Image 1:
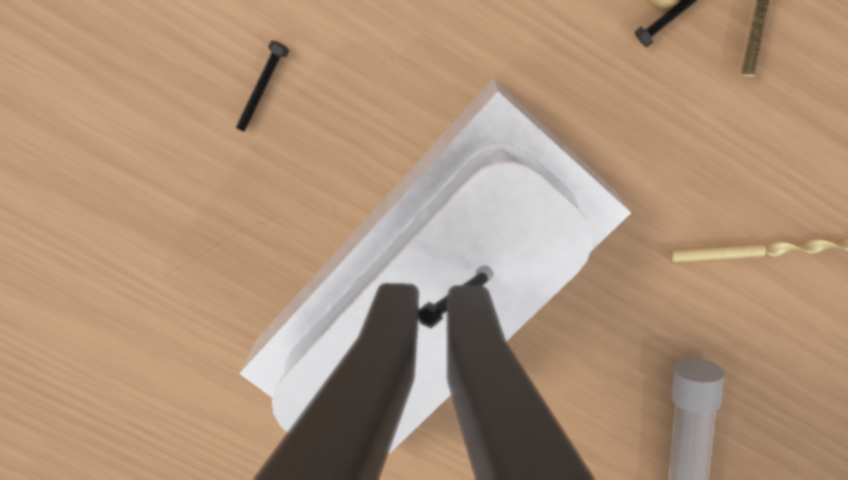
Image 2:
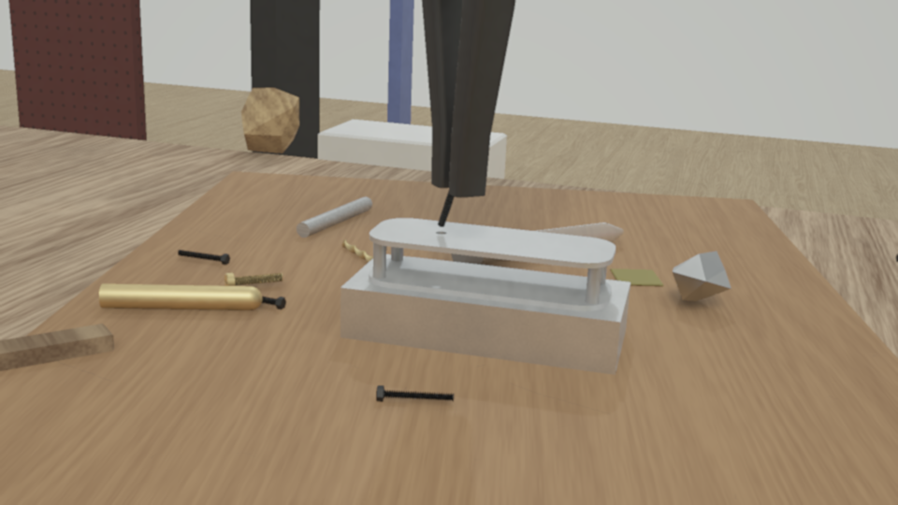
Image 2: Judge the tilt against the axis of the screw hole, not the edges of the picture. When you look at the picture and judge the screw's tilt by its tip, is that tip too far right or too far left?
The tip is too far left.
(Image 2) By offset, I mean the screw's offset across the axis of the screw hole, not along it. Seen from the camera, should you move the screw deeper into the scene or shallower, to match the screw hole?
Deeper
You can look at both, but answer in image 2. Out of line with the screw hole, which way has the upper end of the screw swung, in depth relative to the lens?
Toward the lens
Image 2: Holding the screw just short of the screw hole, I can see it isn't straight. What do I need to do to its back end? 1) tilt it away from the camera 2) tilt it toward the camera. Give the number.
1
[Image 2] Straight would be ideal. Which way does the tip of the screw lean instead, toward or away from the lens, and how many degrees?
Away from the lens, 27°
